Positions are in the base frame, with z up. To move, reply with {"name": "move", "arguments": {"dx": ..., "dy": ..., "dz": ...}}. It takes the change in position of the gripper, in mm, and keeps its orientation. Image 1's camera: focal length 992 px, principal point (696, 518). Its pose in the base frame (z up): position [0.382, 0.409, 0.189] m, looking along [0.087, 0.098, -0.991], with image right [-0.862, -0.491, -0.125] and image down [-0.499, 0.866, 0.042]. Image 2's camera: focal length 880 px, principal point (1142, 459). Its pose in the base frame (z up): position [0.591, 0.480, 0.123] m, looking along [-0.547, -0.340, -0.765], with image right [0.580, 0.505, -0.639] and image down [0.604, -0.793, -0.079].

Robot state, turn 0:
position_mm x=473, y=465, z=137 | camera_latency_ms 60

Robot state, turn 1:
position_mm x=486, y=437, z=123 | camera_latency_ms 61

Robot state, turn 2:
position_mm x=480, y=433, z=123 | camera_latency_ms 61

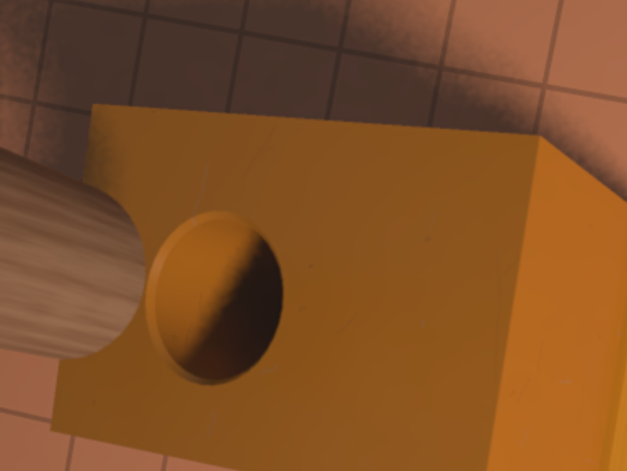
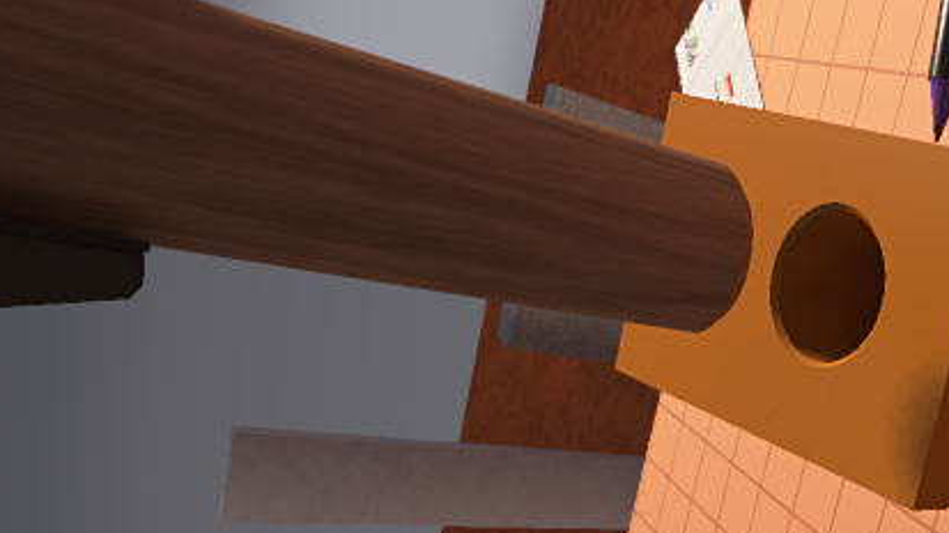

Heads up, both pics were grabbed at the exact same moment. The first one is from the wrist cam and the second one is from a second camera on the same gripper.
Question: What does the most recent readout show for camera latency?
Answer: 61 ms
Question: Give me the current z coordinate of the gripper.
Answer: 123 mm
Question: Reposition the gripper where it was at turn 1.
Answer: {"name": "move", "arguments": {"dx": 6, "dy": 4, "dz": 0}}
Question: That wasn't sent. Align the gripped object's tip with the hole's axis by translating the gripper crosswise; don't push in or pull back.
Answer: {"name": "move", "arguments": {"dx": -2, "dy": -2, "dz": 0}}
